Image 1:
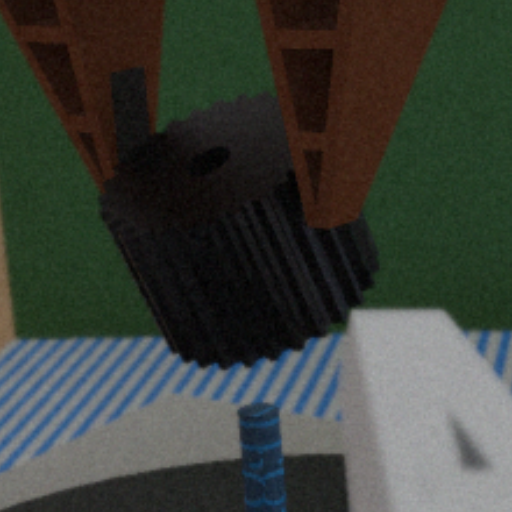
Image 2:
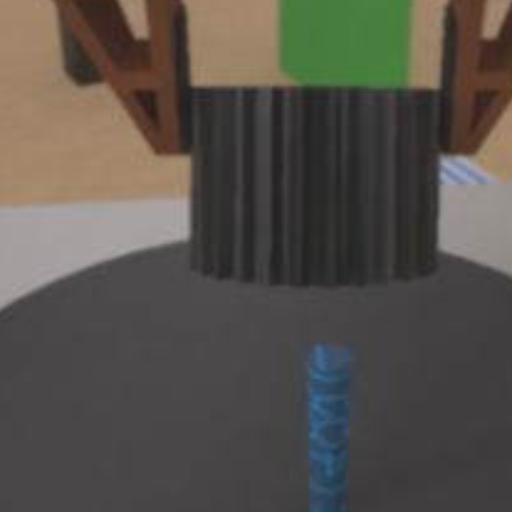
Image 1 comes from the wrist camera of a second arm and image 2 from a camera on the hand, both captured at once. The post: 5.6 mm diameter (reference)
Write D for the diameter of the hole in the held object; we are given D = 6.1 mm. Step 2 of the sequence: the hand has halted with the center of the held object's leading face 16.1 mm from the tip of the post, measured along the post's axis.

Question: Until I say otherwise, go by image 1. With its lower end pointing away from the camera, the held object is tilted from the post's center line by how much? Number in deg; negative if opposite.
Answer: +19
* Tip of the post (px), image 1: [258, 409]
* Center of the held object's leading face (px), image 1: [269, 294]
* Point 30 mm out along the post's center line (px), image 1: [241, 193]
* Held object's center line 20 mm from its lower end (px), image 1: [214, 173]
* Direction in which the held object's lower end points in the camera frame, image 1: [0.42, 0.74, 0.53]
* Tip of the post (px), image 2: [329, 357]
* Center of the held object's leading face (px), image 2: [314, 264]
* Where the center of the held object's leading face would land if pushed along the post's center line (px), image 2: [314, 366]
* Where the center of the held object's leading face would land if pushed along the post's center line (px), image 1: [278, 408]
